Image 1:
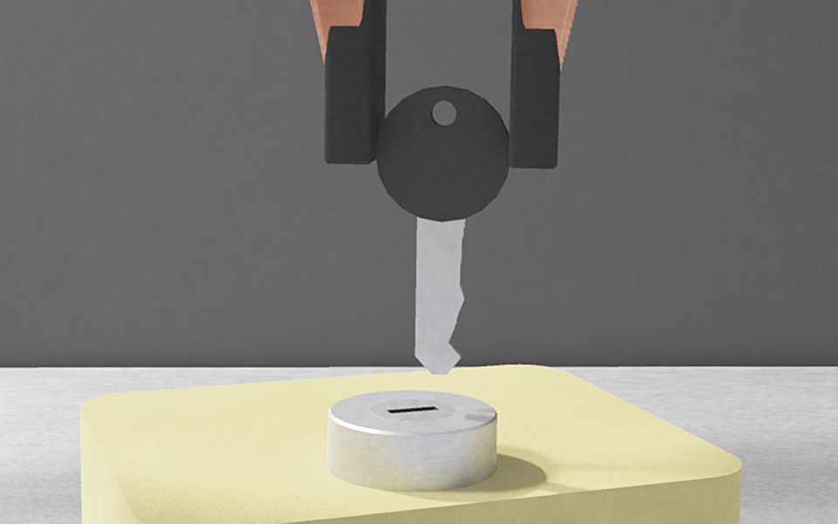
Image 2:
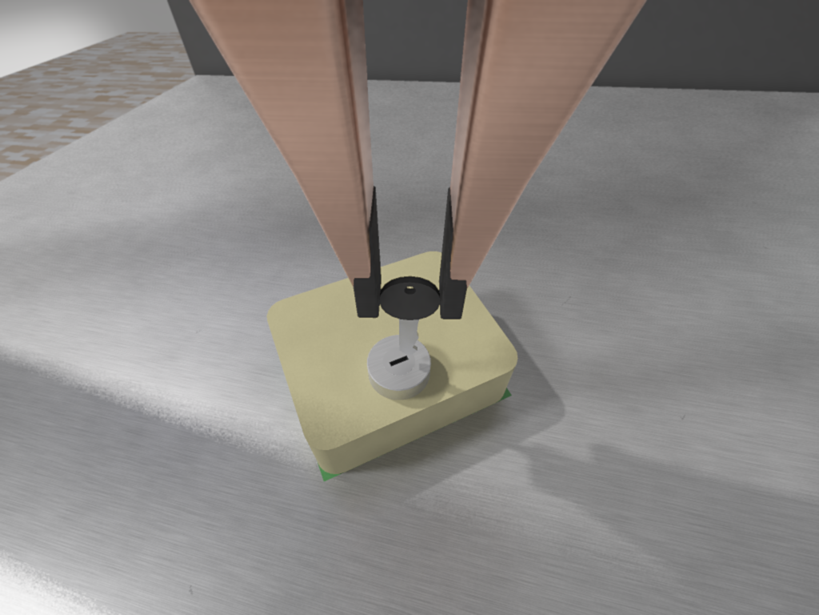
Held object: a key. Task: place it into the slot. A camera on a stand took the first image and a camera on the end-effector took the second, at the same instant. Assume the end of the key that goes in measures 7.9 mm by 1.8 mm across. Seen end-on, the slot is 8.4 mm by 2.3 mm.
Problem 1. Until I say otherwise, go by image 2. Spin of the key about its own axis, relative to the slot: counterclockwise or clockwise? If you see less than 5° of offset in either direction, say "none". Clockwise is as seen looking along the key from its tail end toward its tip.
clockwise
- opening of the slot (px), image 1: (412, 410)
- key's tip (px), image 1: (439, 373)
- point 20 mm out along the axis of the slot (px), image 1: (414, 288)
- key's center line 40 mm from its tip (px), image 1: (444, 125)
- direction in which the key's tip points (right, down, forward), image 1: [-0.01, 0.99, 0.15]
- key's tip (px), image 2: (408, 352)
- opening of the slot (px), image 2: (398, 360)
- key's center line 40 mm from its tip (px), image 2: (410, 291)
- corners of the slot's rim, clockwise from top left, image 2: (388, 362), (406, 355), (408, 359), (391, 366)
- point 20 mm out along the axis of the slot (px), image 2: (398, 334)
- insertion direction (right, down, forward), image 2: [-0.01, 0.61, 0.79]
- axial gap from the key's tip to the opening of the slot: 6.1 mm
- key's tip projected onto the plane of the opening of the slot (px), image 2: (408, 359)
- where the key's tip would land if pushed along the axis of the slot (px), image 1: (439, 410)
